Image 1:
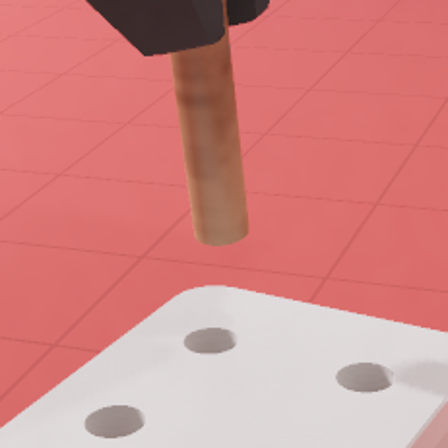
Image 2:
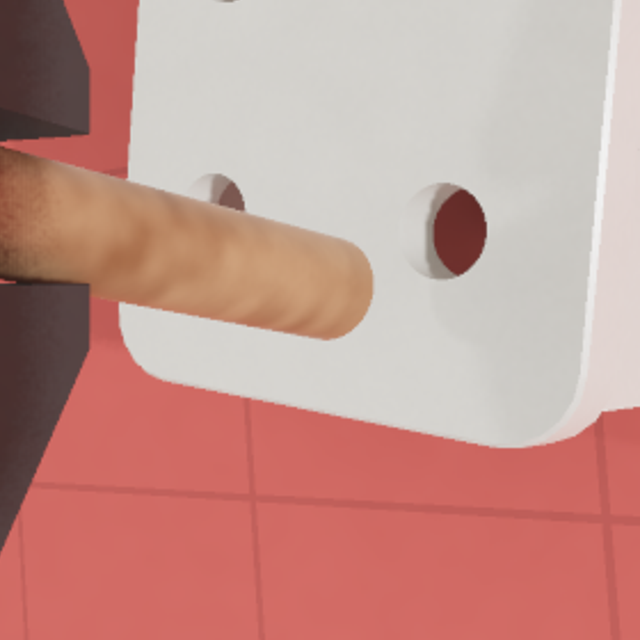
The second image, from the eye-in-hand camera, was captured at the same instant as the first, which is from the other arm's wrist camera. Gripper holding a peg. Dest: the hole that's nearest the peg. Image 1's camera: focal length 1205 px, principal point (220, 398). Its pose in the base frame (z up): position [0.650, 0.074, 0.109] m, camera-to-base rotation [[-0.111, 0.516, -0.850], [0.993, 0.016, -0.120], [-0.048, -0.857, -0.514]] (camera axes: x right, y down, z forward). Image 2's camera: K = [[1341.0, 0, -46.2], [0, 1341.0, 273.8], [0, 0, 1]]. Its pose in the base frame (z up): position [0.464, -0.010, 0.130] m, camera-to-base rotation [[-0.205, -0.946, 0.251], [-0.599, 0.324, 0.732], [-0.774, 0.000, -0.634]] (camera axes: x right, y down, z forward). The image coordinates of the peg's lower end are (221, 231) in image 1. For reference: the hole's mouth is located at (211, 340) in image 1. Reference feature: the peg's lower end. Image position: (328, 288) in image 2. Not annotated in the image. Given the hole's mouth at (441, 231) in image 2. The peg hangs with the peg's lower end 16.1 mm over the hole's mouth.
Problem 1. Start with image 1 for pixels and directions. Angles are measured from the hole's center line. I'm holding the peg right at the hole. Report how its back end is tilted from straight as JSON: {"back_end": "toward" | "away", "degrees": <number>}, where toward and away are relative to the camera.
{"back_end": "toward", "degrees": 7}

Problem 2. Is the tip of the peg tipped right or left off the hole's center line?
Right

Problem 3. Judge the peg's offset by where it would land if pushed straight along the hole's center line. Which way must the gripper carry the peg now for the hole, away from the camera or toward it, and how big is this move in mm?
Toward the camera, 4.2 mm.

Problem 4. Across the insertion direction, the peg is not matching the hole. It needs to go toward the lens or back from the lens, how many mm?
Toward the lens, 4.2 mm.

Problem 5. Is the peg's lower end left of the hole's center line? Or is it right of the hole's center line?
Right

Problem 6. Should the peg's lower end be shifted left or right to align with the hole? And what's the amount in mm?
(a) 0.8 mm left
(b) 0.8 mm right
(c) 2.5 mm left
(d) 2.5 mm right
c

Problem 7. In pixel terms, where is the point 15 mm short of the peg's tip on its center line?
(210, 139)

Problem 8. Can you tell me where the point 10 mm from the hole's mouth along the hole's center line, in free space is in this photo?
(207, 281)

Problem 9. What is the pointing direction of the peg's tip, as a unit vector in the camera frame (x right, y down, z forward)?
[0.11, 0.78, 0.62]

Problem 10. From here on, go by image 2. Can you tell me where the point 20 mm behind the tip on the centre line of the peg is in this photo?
(162, 250)

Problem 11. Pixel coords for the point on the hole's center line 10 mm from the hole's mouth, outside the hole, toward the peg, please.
(376, 229)

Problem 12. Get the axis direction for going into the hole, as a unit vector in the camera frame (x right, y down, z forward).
[0.77, 0.00, 0.63]

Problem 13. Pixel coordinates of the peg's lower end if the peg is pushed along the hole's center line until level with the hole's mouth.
(437, 287)

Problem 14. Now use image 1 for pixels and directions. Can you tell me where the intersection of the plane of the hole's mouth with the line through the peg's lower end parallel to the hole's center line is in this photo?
(226, 327)
